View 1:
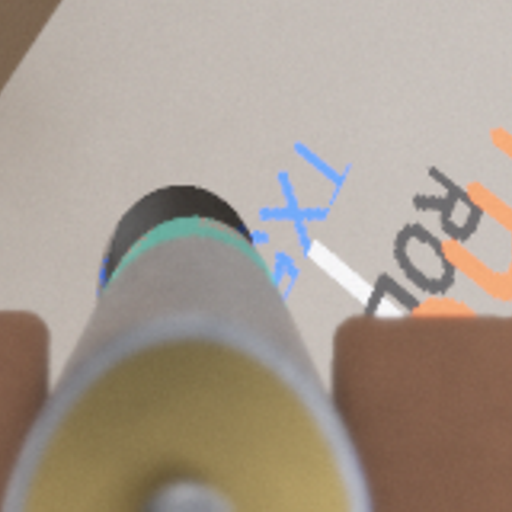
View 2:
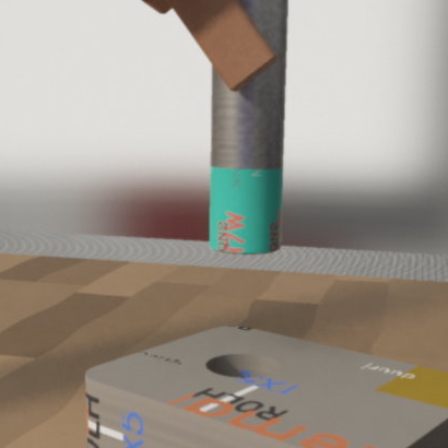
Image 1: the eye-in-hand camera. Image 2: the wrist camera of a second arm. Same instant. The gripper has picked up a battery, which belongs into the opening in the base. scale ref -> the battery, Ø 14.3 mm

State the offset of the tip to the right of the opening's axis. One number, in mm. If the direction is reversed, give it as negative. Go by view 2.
-0.1

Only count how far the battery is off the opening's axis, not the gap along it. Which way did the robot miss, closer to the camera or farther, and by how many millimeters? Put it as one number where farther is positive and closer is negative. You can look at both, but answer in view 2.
-1.2 mm

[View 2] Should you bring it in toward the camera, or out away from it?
Out away from it

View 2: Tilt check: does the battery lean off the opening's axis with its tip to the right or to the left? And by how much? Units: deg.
0°
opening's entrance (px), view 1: (179, 291)
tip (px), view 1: (191, 338)
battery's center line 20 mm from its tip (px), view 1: (190, 396)
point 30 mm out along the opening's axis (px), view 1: (174, 348)
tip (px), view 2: (245, 248)
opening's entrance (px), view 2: (243, 365)
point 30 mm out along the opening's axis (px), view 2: (246, 223)
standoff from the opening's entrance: 25.0 mm
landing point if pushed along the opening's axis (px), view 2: (242, 367)
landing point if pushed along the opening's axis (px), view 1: (192, 292)

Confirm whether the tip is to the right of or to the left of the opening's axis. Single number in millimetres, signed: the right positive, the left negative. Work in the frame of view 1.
+1.2
